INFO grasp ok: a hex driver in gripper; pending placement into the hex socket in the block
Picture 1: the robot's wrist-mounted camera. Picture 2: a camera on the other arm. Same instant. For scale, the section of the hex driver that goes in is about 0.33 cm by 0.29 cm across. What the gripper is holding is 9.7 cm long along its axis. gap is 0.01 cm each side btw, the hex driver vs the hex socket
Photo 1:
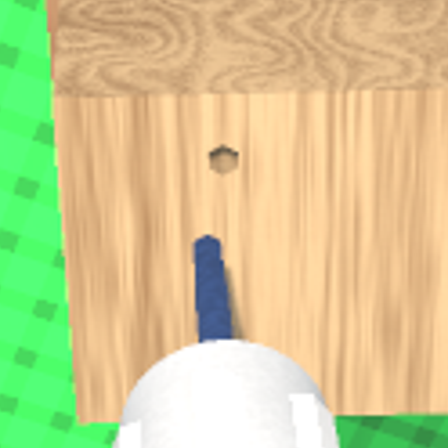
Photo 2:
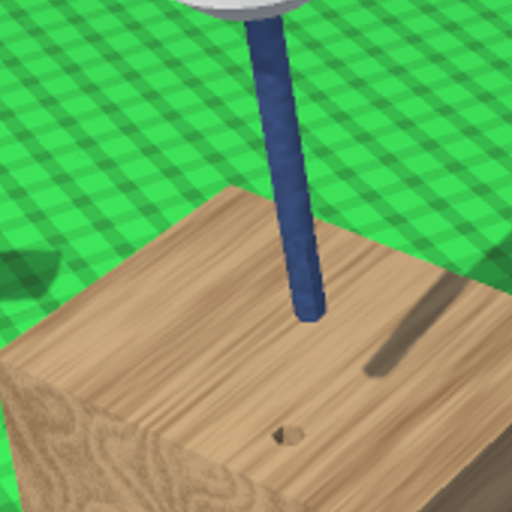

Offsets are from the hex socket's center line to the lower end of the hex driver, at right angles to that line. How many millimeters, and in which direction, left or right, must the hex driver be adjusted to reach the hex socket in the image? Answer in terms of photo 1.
2.2 mm, right
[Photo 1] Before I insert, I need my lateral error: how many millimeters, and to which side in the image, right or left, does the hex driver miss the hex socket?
2.2 mm, left
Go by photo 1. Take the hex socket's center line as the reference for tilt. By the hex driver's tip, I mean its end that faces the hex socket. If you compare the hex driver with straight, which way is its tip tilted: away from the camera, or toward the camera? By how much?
Away from the camera, 5.7 degrees
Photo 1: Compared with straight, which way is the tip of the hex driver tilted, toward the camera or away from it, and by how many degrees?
Away from the camera, 5.7°
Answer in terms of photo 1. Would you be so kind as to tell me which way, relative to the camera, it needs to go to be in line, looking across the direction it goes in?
Toward the camera
